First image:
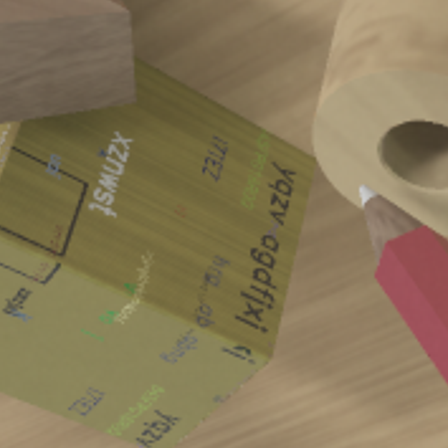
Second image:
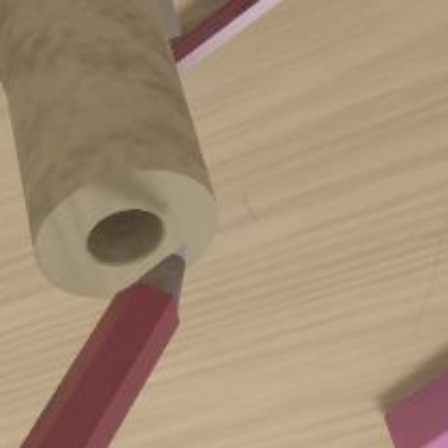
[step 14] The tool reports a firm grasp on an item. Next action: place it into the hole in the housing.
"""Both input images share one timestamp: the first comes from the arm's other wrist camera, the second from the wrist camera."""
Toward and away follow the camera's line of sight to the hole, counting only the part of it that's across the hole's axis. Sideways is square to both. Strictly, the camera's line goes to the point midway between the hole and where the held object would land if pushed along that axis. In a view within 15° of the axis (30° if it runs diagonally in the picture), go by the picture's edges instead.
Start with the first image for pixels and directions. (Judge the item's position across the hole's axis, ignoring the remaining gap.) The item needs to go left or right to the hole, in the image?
Right

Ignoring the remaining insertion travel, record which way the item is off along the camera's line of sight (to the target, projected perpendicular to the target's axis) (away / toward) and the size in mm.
Away, 3.1 mm

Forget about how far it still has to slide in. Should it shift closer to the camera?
Yes

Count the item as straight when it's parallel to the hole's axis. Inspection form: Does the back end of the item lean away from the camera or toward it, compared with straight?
The back end leans 14° toward the camera.

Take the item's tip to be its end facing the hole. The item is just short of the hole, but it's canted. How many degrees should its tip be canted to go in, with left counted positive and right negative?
-31°

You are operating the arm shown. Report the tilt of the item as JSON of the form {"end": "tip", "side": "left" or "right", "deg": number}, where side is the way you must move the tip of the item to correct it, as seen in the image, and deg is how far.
{"end": "tip", "side": "right", "deg": 31}
